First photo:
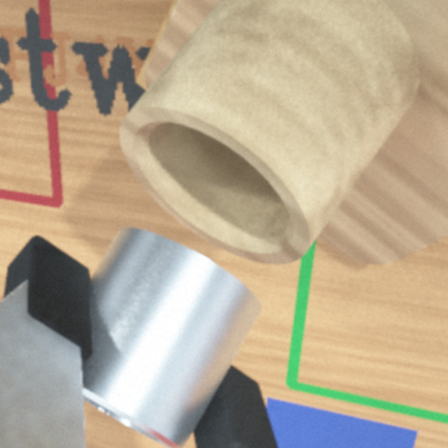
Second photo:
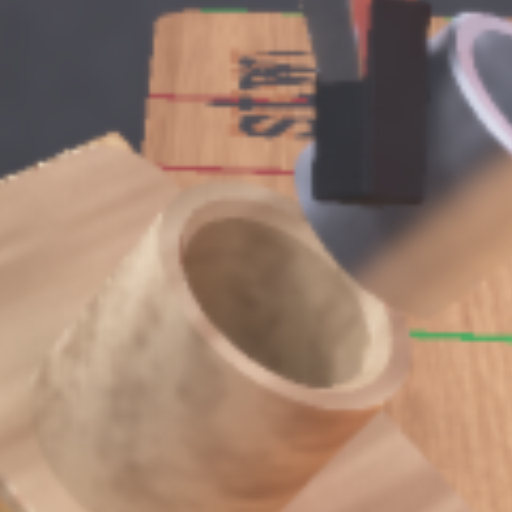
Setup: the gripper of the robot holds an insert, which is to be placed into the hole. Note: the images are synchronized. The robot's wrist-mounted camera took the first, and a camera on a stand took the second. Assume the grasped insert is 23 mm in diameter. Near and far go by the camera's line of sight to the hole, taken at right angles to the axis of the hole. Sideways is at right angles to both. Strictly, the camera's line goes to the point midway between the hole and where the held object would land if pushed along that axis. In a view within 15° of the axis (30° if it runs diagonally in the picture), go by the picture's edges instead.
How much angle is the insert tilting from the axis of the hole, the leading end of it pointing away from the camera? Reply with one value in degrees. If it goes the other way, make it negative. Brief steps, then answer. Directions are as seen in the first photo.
If it were straight, the insert would be seen about 70° from end-on
It's seen about 77° from end-on
Its back end leans 77 - 70 = 7° further from the camera, so its leading end points nearer to the camera
So: -7
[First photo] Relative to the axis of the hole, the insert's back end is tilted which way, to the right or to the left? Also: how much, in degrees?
7° right
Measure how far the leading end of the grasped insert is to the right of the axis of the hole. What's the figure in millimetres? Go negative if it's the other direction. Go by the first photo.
+4.4
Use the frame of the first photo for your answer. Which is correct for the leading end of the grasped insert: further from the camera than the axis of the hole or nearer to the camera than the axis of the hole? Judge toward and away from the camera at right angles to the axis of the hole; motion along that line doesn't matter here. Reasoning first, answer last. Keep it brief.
The first photo: leading end at [188, 271], hole at [210, 190]
The second photo: leading end at [376, 228], hole at [285, 292]
Let g be the gap along the axis, d the offset away from the first photo's camera, and s the offset to the right in the first photo
s ≈ 4.4 mm
In the first photo it looks 10.7 mm out along the axis: 0.9 g + 0.43 d - 0.01 s = 10.7
In the second photo it looks 2.6 mm across the axis (right is positive): 0.99 d + 0.16 s = 2.6
Solving: g = 11.0 mm, d = 1.9 mm
So: Further
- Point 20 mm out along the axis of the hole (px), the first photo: [128, 298]
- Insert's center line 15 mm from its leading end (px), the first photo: [135, 362]
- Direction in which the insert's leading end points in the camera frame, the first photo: [0.50, -0.86, 0.10]
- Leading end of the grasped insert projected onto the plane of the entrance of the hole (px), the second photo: [318, 291]
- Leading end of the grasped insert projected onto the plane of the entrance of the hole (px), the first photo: [231, 214]
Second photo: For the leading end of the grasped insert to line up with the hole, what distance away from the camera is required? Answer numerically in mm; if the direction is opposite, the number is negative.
-4.1
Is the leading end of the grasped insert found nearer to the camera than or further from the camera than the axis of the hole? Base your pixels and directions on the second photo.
Further
